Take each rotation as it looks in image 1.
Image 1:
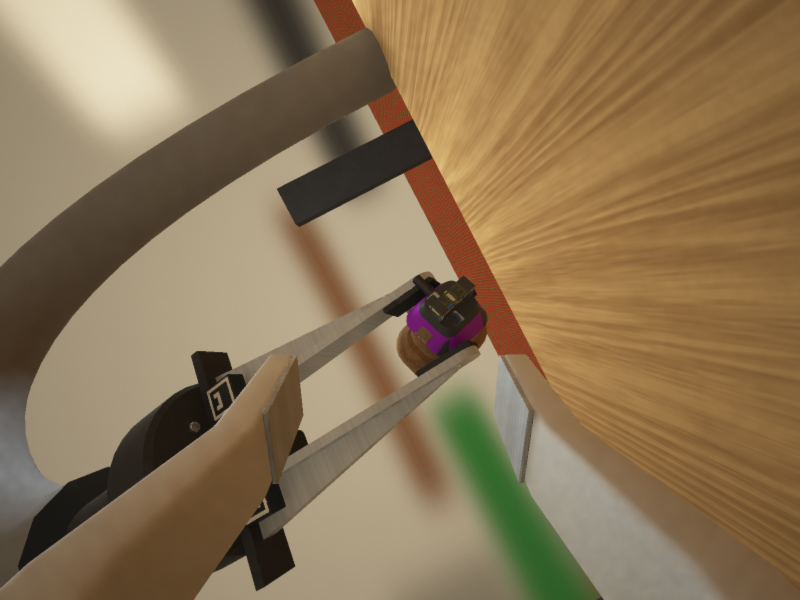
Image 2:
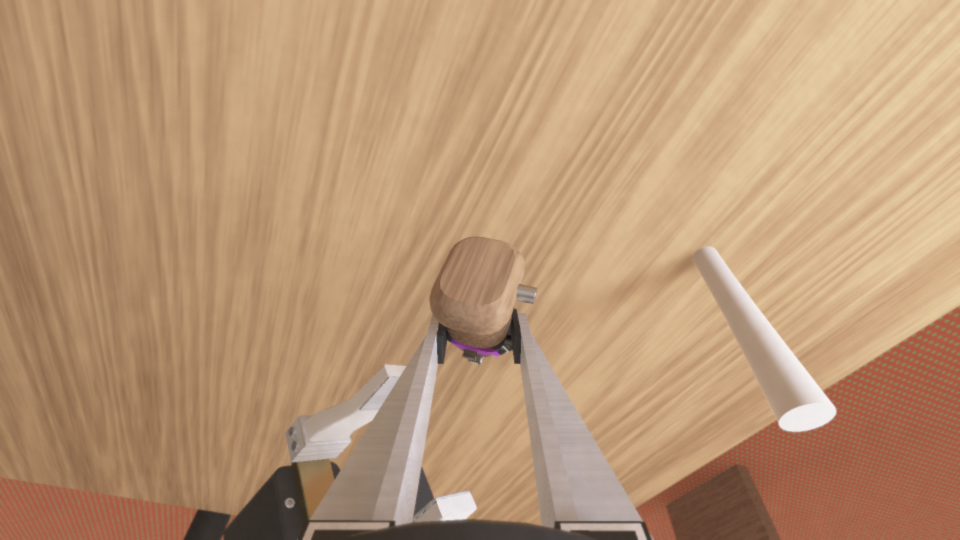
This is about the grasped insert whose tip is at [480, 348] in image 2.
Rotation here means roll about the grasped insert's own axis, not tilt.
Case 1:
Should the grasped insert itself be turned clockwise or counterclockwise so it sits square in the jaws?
Clockwise
